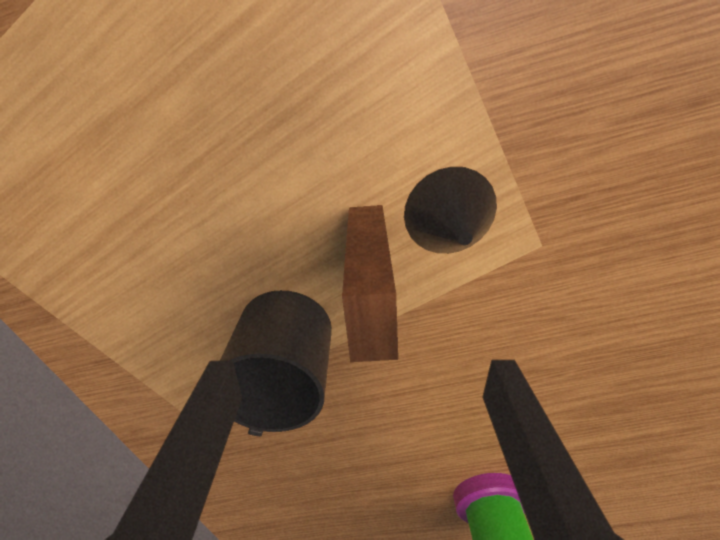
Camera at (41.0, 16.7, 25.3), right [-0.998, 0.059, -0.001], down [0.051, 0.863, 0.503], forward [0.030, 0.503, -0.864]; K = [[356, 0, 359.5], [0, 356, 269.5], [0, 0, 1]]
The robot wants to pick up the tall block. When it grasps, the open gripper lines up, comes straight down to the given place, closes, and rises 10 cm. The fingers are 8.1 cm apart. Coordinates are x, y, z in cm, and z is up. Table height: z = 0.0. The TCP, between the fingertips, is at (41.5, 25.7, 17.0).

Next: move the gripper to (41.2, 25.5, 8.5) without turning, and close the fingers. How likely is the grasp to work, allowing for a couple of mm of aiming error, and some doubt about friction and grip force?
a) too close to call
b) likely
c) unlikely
a

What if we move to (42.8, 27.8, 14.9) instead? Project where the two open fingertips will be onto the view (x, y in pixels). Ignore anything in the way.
(233, 377) and (431, 376)

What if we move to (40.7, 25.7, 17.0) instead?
(262, 379) and (511, 378)
